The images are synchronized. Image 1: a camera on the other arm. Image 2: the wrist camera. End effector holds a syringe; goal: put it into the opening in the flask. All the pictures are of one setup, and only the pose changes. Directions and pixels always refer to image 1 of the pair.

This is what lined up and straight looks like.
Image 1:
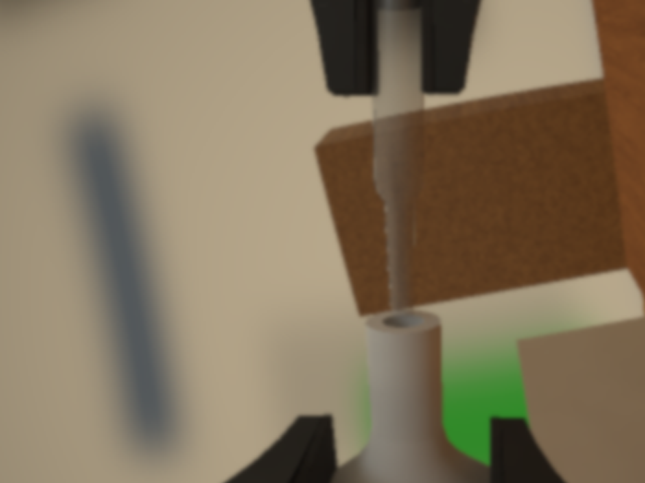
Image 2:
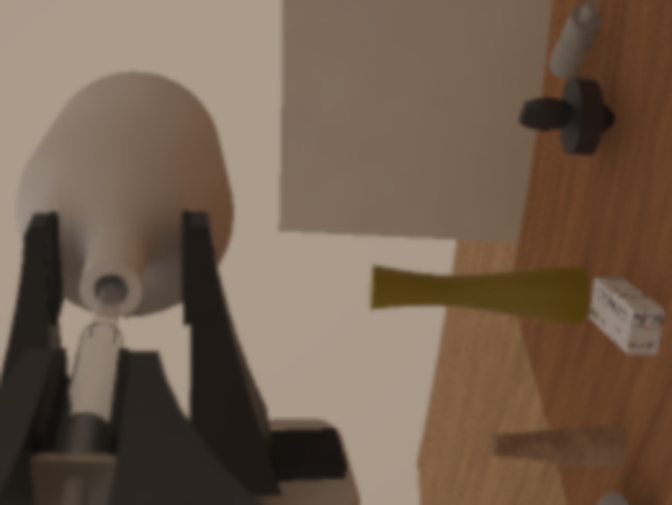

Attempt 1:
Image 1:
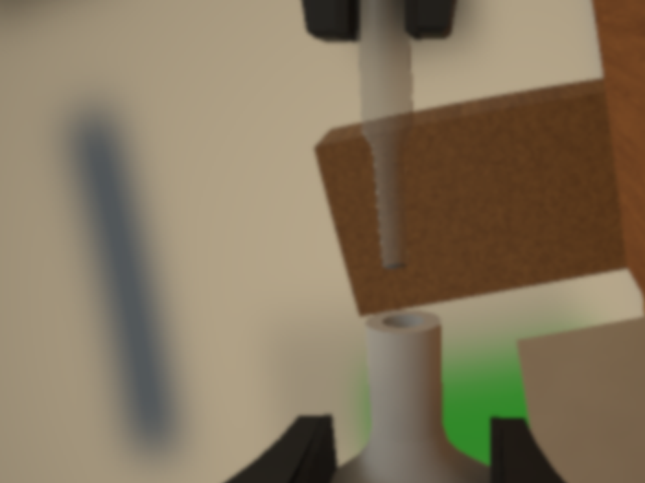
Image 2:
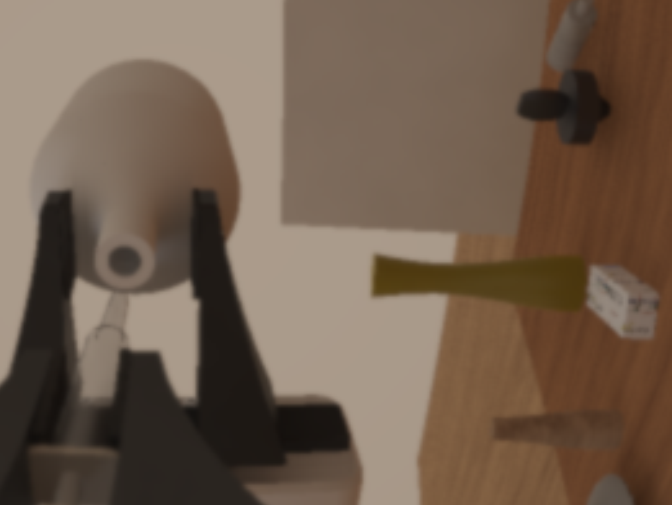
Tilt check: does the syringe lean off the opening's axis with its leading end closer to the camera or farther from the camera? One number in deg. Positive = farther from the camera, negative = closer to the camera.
-2
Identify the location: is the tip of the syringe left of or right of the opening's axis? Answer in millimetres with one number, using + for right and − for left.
-1.1
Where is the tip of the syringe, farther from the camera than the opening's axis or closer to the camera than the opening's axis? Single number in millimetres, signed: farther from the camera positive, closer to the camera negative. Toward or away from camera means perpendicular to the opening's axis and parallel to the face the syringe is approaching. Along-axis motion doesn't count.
-4.4
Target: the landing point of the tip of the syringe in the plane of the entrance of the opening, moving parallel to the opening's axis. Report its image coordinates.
[397, 328]

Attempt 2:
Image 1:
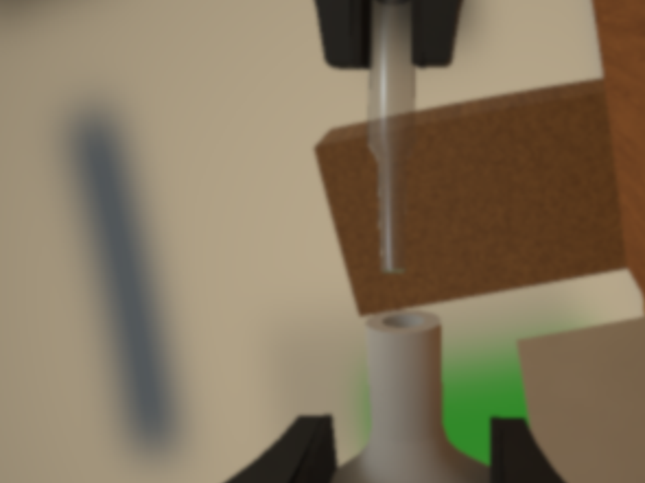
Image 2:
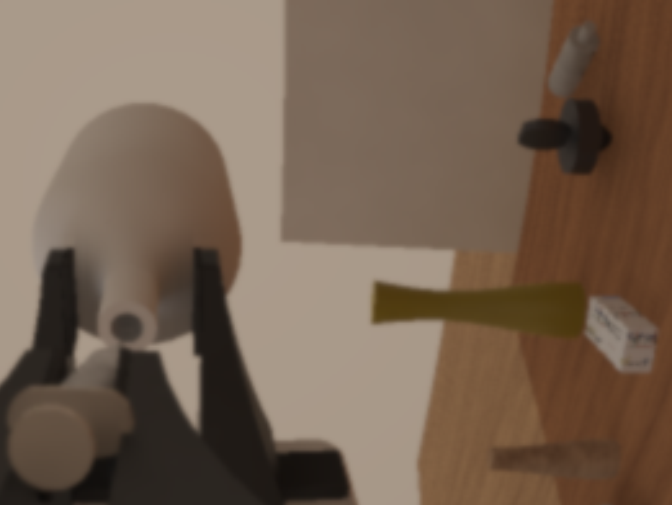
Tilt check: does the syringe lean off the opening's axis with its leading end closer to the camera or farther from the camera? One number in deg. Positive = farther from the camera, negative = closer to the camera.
-20
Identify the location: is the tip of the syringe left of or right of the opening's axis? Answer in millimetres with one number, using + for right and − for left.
-1.5
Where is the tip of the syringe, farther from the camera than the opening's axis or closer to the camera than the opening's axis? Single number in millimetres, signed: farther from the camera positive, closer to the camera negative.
-1.1
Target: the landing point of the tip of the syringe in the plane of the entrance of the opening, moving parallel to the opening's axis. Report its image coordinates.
[395, 322]

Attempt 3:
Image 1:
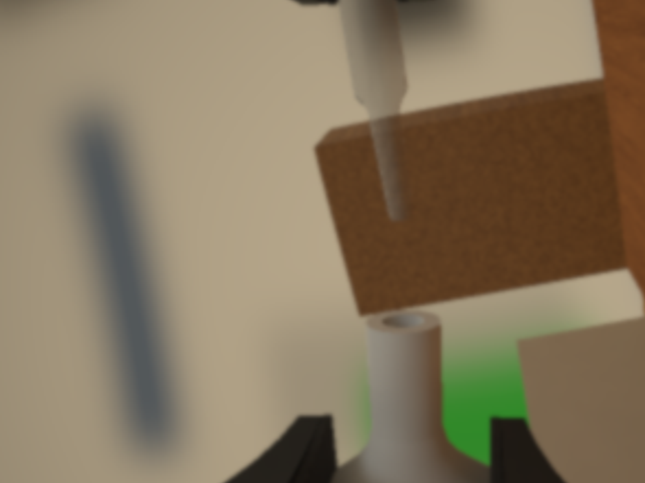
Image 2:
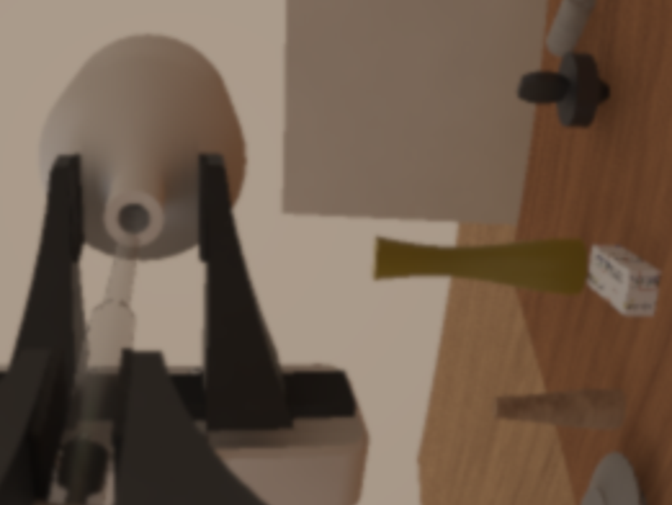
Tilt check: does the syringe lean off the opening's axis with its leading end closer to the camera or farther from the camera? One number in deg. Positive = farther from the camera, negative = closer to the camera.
19
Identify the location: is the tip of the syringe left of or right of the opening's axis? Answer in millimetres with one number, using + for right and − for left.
0.3
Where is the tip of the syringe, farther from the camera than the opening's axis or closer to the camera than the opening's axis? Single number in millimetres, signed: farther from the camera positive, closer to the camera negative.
1.8
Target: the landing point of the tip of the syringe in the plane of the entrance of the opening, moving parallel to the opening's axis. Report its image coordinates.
[404, 317]

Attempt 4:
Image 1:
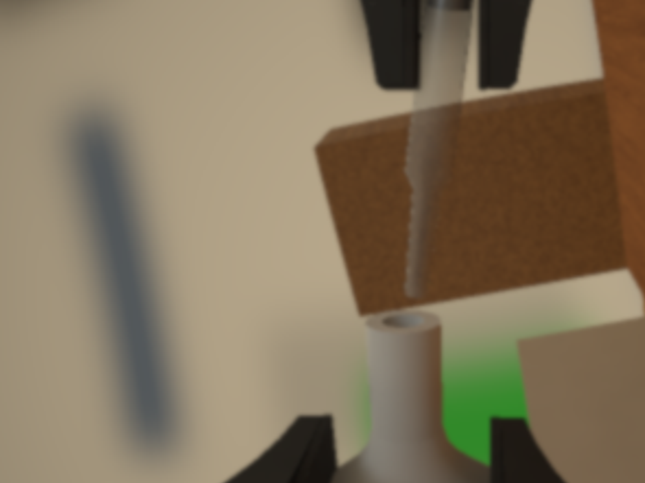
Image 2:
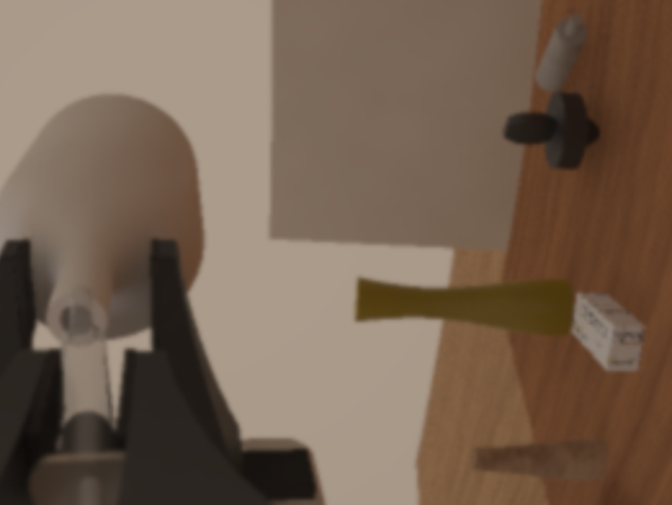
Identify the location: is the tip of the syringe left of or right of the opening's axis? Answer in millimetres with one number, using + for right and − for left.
2.7
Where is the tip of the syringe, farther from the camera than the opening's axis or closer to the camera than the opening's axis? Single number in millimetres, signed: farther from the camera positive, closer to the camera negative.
7.9
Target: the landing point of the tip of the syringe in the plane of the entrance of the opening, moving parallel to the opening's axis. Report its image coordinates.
[416, 308]

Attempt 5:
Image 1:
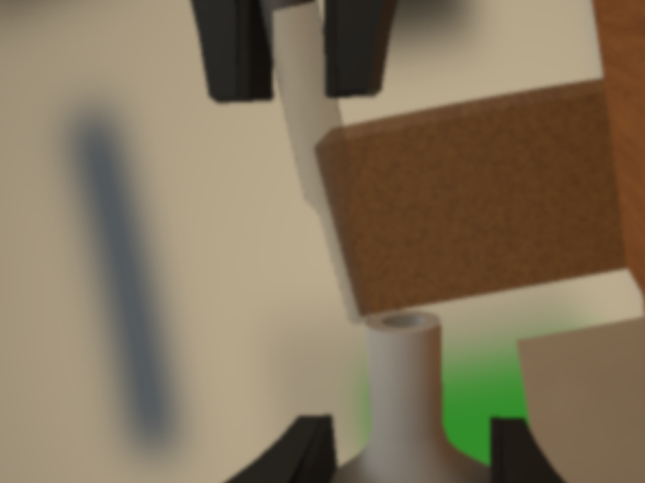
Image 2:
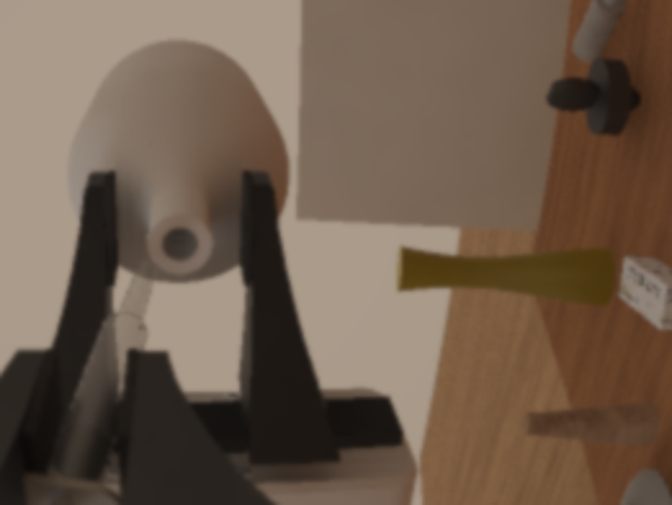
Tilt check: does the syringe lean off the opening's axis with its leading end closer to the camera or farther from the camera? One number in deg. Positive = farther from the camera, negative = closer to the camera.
7
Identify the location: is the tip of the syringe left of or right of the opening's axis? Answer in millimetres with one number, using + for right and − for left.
-7.9
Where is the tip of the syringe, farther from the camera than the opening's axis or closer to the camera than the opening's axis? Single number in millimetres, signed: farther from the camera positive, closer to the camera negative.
-3.9
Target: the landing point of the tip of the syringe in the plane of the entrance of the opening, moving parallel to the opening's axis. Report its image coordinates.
[361, 329]
